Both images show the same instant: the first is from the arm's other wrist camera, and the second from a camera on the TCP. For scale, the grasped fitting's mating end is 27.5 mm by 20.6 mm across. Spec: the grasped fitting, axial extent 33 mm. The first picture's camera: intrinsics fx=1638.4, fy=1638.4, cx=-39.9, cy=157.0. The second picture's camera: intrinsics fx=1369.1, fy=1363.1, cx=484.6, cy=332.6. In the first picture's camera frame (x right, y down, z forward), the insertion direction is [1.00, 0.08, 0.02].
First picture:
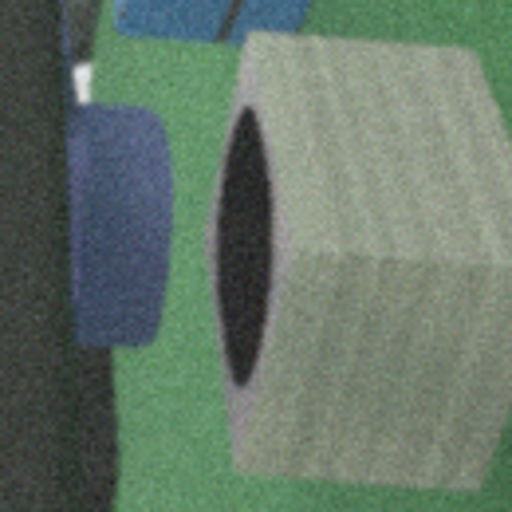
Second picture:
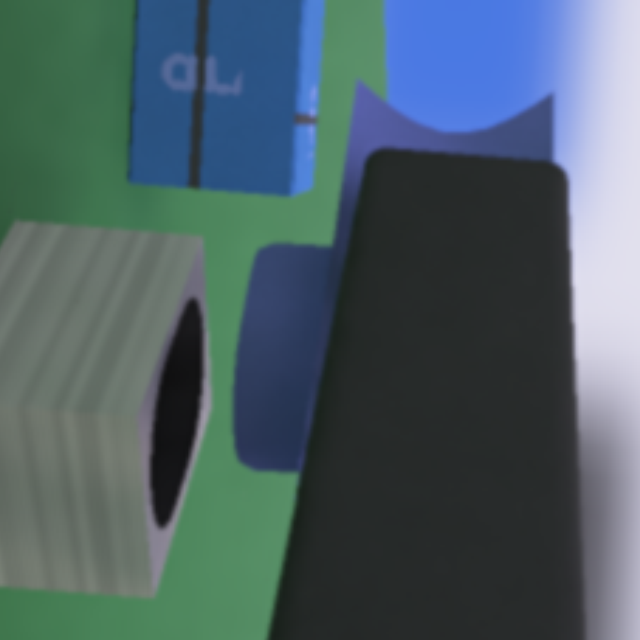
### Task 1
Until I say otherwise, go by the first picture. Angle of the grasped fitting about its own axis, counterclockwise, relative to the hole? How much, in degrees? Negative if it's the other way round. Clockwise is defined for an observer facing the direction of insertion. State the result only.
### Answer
16
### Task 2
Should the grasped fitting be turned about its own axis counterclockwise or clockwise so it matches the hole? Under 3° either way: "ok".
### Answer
Clockwise
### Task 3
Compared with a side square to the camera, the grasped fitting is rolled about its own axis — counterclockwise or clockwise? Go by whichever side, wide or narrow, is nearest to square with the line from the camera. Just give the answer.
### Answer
Clockwise
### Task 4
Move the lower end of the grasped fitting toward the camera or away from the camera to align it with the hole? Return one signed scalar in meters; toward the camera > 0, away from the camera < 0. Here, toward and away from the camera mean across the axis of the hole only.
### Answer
0.0075
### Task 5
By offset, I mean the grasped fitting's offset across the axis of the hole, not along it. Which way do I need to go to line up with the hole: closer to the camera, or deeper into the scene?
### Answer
Closer to the camera.
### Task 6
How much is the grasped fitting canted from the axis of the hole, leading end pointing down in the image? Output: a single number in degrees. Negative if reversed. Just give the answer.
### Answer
-1
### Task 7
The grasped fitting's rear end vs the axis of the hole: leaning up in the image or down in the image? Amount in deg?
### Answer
1° down
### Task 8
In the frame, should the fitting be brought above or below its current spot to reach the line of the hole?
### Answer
Below
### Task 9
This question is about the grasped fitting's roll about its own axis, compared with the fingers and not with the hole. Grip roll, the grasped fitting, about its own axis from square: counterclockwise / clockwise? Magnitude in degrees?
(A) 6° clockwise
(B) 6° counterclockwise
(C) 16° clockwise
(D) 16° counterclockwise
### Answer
D
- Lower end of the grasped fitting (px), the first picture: [153, 225]
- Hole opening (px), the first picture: [242, 243]
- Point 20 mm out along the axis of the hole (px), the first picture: [25, 226]
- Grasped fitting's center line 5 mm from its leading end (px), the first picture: [102, 222]
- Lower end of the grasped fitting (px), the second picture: [252, 353]
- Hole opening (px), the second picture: [179, 410]
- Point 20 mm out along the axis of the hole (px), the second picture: [357, 424]
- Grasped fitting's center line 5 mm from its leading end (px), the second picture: [296, 356]
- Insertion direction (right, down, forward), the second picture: [-1.00, -0.08, -0.02]
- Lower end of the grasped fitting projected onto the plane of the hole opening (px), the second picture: [189, 348]
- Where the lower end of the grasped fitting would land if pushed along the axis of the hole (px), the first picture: [227, 231]
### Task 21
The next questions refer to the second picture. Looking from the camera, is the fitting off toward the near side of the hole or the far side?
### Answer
Far side
